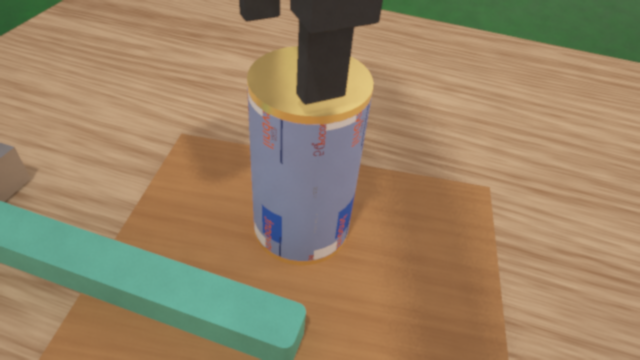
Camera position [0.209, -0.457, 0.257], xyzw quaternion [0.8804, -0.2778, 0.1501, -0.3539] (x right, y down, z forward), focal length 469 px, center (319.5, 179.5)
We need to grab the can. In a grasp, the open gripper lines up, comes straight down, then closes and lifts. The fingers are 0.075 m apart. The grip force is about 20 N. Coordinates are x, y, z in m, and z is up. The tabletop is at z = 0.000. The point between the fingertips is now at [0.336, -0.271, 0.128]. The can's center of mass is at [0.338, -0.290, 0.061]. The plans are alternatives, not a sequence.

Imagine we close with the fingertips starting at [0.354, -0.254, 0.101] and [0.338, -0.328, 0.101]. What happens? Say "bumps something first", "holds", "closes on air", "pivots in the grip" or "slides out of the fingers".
holds

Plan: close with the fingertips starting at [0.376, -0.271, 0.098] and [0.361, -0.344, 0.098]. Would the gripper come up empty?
Yes

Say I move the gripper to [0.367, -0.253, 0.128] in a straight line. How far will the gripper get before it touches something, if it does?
All the way

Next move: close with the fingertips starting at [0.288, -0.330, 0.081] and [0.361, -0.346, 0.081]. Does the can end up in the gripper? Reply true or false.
false

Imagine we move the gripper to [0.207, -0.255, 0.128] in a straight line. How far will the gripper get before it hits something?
All the way

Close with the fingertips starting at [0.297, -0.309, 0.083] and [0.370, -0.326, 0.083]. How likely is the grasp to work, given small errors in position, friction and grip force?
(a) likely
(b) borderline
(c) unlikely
b

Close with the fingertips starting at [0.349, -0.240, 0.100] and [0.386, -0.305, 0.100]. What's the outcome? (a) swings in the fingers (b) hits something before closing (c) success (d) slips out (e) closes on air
d

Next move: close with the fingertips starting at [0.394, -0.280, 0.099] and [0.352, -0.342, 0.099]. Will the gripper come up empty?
Yes.

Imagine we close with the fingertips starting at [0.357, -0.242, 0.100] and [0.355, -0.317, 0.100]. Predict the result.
A finger hits the can on the way in.

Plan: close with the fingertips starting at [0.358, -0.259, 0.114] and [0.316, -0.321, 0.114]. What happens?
It's held firmly, and lifts cleanly.

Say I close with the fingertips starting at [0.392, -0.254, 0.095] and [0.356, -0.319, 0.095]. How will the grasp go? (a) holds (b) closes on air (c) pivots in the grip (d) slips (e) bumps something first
e

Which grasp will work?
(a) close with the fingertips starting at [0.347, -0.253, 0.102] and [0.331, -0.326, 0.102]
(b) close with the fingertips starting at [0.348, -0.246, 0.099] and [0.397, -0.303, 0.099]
(a)
